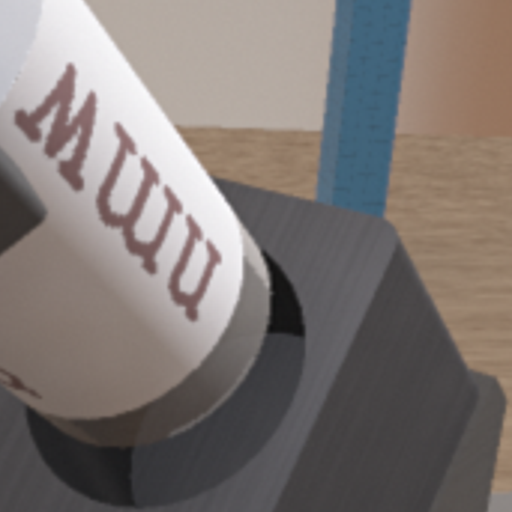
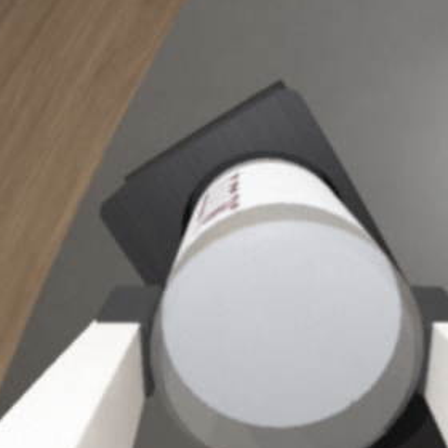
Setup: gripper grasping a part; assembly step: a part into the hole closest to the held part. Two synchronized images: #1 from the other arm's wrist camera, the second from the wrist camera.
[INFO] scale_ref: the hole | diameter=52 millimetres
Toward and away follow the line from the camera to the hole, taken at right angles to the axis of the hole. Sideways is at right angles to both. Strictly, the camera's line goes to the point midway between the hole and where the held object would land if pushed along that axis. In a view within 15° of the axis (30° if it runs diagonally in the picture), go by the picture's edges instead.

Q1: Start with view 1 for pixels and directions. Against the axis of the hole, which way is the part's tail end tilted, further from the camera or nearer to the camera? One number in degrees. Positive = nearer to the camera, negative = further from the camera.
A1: 0
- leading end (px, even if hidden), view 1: [147, 326]
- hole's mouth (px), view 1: [160, 363]
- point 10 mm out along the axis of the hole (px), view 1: [134, 338]
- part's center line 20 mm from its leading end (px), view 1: [90, 267]
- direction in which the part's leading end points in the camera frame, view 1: [0.34, 0.33, 0.88]
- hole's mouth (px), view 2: [265, 234]
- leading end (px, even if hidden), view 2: [267, 232]
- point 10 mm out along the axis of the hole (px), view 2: [266, 242]
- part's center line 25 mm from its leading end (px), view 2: [270, 254]
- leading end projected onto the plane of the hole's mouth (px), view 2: [265, 225]
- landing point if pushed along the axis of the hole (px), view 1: [173, 353]
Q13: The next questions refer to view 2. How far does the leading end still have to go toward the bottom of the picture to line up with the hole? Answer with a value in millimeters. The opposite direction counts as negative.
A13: 2.9
